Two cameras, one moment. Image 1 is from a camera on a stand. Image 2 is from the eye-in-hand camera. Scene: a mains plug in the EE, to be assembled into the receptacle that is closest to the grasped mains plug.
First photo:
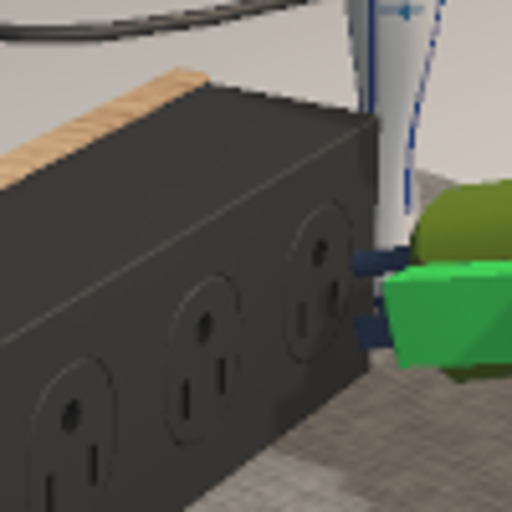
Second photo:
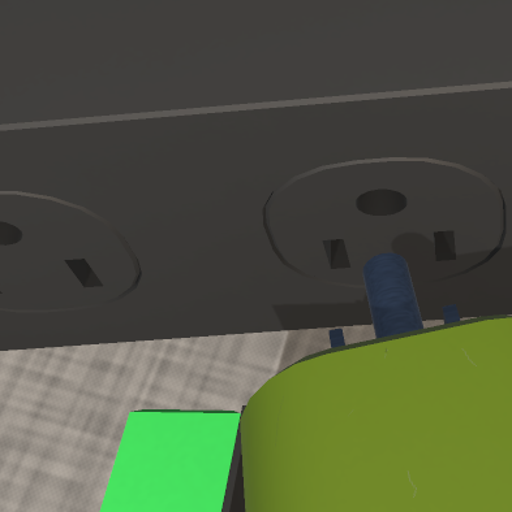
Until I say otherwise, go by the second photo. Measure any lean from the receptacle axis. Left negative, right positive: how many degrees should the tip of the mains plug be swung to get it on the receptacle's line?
8°
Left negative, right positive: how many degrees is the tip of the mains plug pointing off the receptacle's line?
-8°
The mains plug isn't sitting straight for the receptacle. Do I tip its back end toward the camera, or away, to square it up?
Away
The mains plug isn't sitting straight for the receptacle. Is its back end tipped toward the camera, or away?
Toward
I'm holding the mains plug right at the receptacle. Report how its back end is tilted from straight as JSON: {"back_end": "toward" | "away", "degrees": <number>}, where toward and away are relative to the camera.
{"back_end": "toward", "degrees": 16}
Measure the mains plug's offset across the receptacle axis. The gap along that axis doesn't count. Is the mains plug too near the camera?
No
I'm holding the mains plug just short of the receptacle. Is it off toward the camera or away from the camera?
It's off away from the camera.
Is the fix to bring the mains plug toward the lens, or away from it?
Toward the lens, 0.8 mm.
